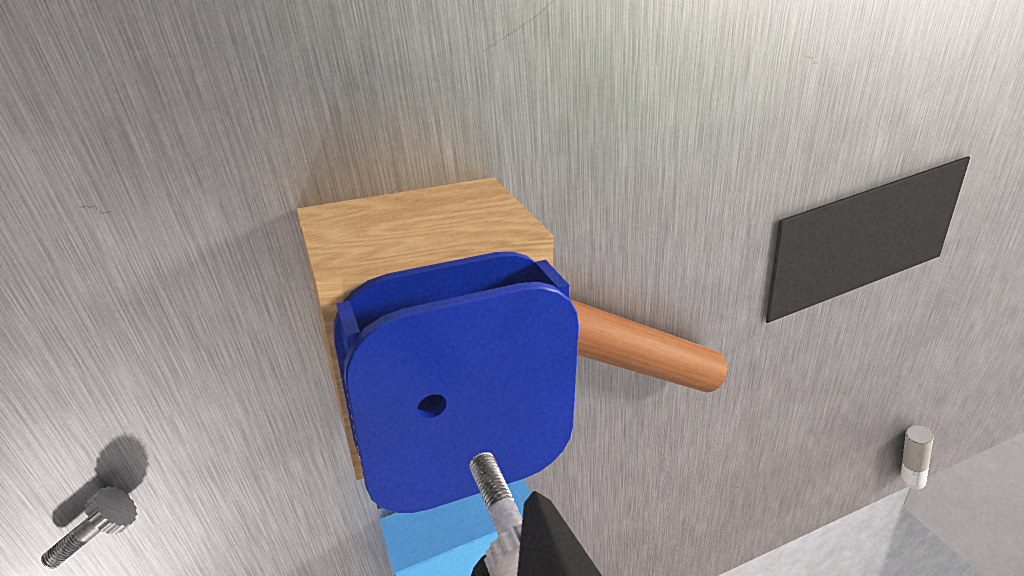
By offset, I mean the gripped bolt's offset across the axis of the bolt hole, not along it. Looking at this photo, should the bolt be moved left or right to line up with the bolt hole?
It should be moved left.
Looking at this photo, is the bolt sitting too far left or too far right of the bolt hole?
It's sitting too far right.
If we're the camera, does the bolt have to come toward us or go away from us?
toward us
